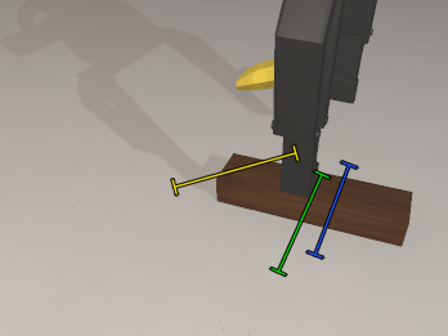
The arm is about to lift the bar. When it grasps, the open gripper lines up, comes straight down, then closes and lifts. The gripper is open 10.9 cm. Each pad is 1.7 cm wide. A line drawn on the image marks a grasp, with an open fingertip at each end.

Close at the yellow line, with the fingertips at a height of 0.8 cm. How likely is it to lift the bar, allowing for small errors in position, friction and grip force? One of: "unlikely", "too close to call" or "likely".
unlikely
